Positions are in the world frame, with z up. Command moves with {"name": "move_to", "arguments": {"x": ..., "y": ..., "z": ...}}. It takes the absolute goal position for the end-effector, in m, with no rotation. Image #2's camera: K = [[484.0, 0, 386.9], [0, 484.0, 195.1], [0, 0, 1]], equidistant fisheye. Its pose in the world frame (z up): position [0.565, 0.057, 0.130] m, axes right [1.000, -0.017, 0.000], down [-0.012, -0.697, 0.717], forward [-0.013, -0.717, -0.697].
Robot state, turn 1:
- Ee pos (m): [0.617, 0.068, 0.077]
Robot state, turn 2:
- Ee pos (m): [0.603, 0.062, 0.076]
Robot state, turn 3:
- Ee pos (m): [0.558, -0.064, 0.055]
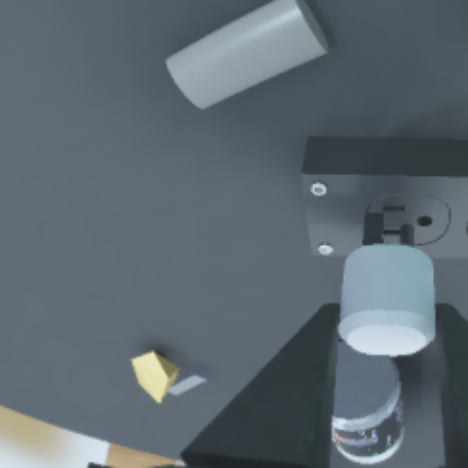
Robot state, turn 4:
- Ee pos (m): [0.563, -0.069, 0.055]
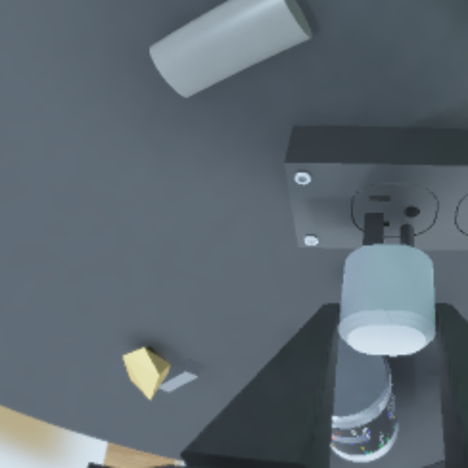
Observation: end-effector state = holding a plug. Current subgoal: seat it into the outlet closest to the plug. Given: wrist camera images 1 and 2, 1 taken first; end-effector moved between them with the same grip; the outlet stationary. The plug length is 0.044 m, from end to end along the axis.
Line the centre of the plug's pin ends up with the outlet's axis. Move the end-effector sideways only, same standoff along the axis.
{"name": "move_to", "arguments": {"x": 0.565, "y": -0.064, "z": 0.055}}
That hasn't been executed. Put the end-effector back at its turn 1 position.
{"name": "move_to", "arguments": {"x": 0.617, "y": 0.068, "z": 0.077}}
